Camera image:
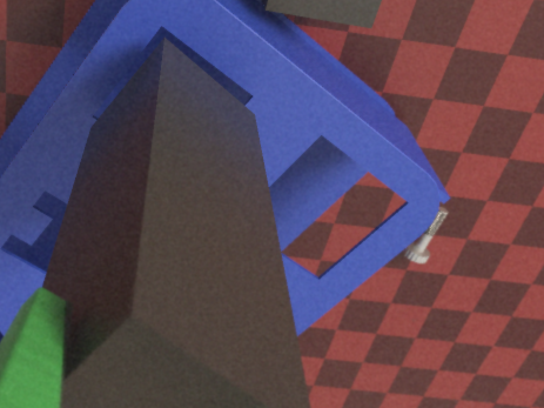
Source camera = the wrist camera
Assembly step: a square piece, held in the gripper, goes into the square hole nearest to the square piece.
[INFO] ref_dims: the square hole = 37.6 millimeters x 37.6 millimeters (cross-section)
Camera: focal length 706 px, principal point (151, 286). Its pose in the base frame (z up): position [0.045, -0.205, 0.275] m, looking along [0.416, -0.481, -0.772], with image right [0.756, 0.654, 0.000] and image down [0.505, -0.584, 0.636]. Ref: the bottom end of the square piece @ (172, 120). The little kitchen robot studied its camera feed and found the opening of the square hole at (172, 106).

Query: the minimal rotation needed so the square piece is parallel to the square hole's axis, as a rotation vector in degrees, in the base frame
[2, 5, 0]

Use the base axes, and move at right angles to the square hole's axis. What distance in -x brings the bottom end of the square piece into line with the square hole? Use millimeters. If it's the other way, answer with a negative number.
0.0

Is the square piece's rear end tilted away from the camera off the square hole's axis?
no

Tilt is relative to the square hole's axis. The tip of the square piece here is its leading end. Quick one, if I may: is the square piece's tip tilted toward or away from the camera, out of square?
Away

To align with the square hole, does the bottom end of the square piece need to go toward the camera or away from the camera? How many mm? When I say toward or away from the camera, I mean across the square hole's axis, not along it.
toward, 0.2 mm

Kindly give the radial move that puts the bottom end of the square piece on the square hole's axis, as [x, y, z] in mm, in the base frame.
[0.0, 0.3, 0.0]

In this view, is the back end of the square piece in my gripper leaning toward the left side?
Yes

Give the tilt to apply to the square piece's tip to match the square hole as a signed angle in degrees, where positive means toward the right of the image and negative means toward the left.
-2.5°

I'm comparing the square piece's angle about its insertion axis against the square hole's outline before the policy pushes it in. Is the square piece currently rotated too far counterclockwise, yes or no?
No.

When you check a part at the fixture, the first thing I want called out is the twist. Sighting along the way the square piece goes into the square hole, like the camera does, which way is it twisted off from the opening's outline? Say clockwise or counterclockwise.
clockwise

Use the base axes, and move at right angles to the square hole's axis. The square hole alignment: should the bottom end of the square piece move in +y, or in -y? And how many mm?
+y, 0.3 mm

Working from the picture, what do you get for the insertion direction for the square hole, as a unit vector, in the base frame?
[0.00, 0.00, -1.00]
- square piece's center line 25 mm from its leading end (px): (169, 153)
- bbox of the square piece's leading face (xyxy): [91, 37, 254, 194]
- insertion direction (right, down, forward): [0.00, -0.64, 0.77]
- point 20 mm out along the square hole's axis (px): (173, 135)
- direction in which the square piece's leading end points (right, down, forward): [0.05, -0.57, 0.82]
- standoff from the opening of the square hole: 9.7 mm
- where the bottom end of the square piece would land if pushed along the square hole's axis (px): (171, 107)
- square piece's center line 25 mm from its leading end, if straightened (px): (174, 160)
